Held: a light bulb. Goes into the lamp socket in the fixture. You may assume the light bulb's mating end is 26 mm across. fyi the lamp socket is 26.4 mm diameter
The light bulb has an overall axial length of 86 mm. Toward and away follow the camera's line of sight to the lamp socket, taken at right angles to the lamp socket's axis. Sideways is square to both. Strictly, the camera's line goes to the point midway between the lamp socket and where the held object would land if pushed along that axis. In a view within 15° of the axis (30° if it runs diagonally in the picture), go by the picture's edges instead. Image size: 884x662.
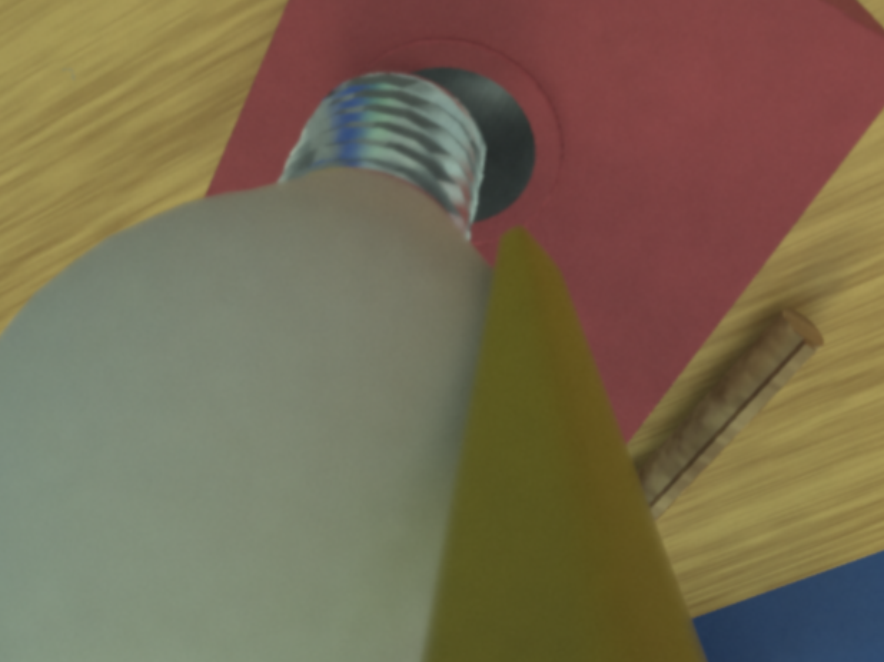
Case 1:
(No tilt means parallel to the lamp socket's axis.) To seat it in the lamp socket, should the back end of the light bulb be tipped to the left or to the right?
left
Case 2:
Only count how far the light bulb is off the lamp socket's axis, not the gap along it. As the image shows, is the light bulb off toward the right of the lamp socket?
No
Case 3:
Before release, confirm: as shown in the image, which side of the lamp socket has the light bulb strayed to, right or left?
Left
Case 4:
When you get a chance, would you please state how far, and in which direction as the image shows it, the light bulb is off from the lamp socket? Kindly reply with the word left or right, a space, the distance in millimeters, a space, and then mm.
left 7.1 mm
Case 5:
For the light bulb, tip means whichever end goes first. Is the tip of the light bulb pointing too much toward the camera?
Yes
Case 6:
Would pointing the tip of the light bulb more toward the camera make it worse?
Yes
